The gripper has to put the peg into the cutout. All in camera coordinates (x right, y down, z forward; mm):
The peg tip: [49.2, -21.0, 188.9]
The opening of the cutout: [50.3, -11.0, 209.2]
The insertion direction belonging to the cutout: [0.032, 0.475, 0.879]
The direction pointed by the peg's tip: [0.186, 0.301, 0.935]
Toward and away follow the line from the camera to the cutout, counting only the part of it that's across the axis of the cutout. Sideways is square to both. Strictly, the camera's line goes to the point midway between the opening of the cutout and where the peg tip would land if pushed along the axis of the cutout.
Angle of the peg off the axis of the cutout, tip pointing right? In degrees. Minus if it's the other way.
4
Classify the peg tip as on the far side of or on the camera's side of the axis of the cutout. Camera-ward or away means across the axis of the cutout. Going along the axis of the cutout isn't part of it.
camera's side
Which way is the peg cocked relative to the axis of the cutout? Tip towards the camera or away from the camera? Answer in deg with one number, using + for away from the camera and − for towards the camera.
13
